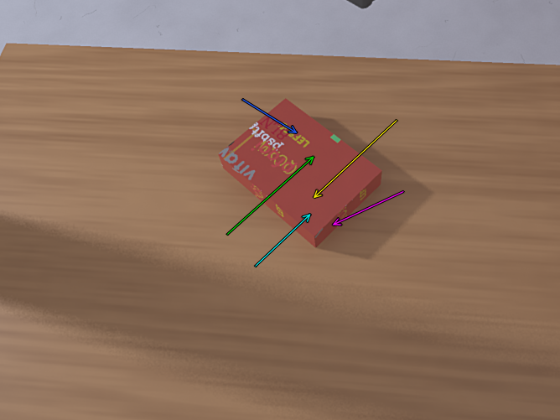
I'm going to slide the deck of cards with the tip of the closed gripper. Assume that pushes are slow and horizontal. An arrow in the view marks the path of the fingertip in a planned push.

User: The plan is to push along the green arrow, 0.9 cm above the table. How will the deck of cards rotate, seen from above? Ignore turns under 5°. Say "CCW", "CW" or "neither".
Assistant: neither
